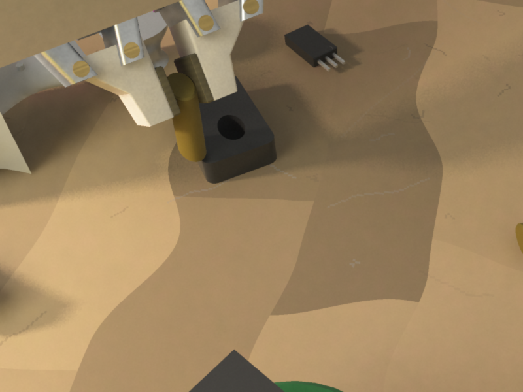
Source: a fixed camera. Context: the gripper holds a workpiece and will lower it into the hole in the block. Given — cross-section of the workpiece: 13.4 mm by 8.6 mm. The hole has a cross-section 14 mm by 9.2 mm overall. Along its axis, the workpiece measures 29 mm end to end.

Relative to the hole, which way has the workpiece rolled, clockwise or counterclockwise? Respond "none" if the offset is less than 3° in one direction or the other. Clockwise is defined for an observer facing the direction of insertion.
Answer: counterclockwise
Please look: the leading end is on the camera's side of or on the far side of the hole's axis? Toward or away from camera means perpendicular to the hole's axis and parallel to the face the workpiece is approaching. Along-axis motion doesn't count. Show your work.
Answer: Leading end at (192, 149), hole at (231, 127)
Gap along the axis ≈ 0.8 mm
Pushed straight in, it lands at (192, 150)
Its miss has a component of 14.9 px towards the camera
Scale that way ≈ 1.93 px/mm
Offset = 14.9 / 1.93 = 7.7 mm
=> camera's side
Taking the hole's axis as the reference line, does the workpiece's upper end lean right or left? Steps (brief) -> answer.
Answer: Leading end at (192, 149)
20 mm back along its center line: (184, 106)
If it were straight, that would be at (180, 102)
The difference has a component of 3.4 px right
At about 3.19 px/mm, that's 3.4 / 3.19 = 1.1 mm
Its upper end leans asin(1.1 / 20) = 3° that way, so its leading end points left
=> right
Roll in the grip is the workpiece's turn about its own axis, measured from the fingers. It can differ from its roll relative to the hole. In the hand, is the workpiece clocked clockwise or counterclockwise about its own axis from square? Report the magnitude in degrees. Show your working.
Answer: Across its leading end, its midline runs from (182, 153) to (201, 144)
Square in the fingers, that would run from (182, 153) to (201, 144)
So it's rolled about 0°
=> 0°
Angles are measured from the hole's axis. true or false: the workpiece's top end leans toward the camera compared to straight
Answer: true
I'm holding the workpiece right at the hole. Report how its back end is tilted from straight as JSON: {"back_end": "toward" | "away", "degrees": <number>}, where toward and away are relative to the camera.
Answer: {"back_end": "toward", "degrees": 6}
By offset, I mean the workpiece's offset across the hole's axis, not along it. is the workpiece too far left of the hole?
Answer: yes
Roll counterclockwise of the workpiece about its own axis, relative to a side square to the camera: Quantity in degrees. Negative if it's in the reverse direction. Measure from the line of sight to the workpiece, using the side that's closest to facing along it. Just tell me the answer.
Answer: 17
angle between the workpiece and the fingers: 41°
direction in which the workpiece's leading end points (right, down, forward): [0.04, 0.61, 0.79]
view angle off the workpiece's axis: 42°
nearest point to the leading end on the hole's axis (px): (230, 125)
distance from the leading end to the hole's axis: 16.6 mm
